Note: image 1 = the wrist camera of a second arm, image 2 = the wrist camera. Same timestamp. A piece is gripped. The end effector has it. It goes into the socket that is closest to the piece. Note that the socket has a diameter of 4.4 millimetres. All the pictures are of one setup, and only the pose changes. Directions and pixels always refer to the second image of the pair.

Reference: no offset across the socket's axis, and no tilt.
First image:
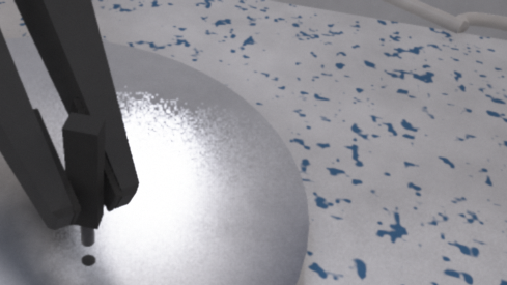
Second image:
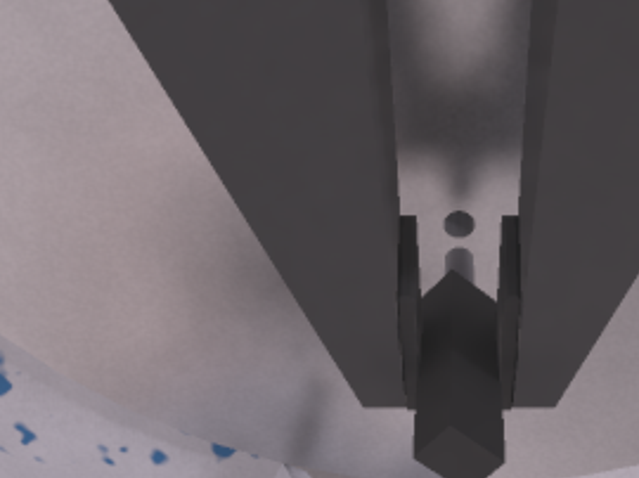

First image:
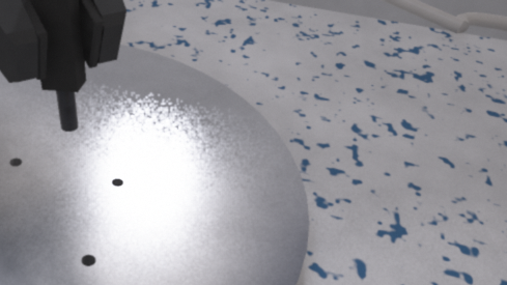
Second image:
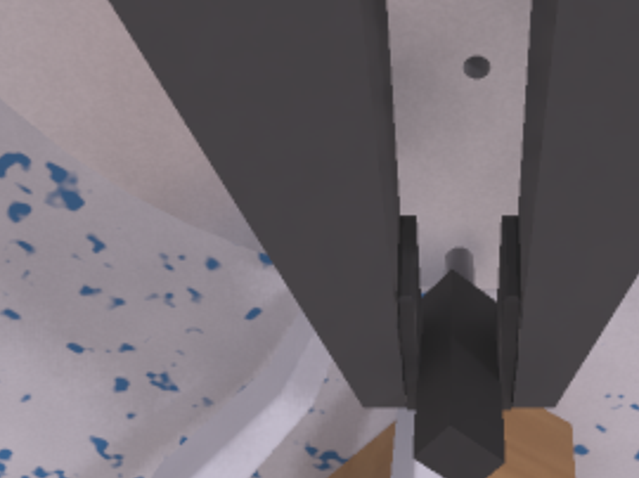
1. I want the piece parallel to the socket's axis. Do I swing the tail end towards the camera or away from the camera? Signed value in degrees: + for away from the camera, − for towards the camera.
10
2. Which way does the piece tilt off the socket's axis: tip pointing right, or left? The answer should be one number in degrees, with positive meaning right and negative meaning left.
0
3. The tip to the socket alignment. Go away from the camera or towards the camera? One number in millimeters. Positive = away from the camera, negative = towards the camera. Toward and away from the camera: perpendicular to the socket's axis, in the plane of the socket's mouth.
2
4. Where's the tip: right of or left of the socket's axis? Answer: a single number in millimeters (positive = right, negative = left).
-3
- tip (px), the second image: (459, 258)
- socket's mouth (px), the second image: (476, 67)
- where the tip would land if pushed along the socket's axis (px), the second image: (460, 56)

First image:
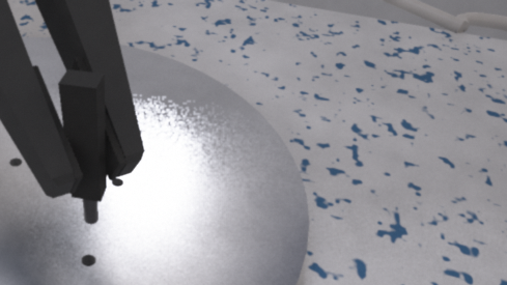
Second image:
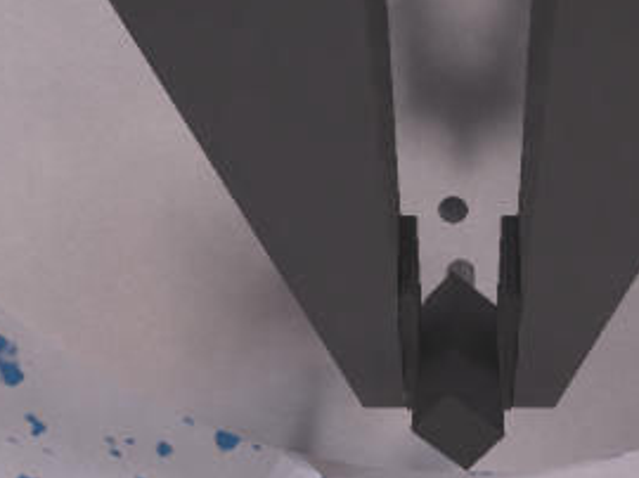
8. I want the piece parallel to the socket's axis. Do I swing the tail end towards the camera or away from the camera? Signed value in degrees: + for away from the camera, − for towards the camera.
4
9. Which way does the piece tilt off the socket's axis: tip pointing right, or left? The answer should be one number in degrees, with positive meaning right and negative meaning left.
0
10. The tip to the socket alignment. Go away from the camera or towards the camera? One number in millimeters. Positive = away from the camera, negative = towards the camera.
0
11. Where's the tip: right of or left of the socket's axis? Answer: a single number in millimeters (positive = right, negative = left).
1
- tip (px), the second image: (460, 271)
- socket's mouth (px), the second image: (453, 209)
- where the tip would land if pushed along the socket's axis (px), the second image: (460, 211)

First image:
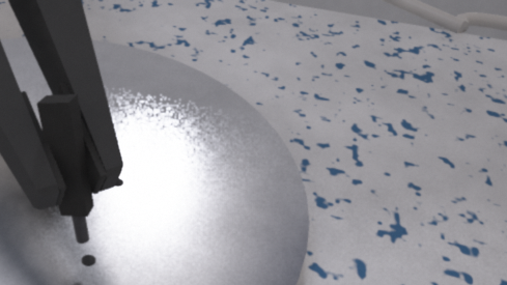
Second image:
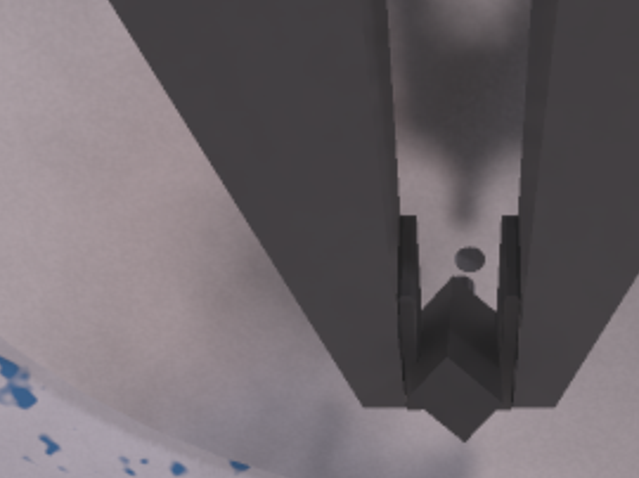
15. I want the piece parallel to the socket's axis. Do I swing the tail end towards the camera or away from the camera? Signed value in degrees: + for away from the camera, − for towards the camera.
19
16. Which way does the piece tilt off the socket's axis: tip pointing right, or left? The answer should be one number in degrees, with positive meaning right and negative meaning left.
0
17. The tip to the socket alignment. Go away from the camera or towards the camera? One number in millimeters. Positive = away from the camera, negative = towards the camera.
1
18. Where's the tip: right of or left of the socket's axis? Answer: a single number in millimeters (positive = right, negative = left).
-1
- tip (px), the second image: (461, 288)
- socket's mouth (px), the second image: (470, 259)
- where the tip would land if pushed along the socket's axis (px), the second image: (462, 252)

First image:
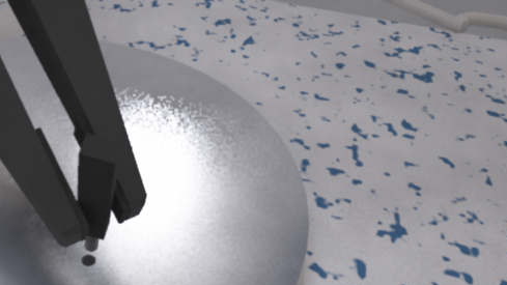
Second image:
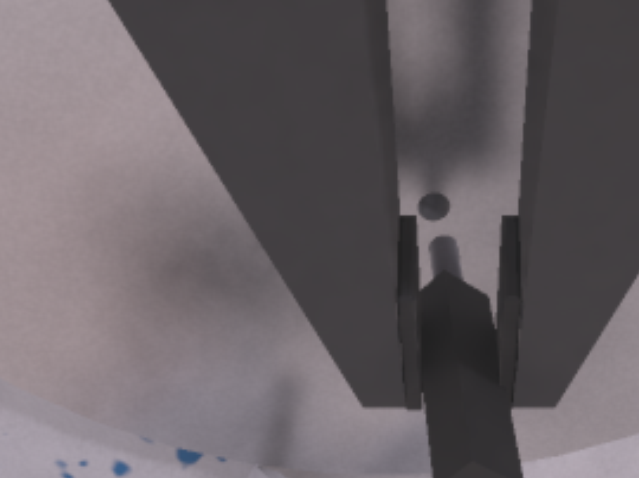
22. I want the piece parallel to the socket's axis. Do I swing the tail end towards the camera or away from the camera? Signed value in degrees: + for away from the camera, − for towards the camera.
-9
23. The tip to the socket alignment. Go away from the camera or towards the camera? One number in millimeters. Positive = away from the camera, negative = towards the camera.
-1
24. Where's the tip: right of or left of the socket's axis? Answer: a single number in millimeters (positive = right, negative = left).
0
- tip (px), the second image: (443, 245)
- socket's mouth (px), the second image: (433, 206)
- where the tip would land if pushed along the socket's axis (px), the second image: (437, 214)
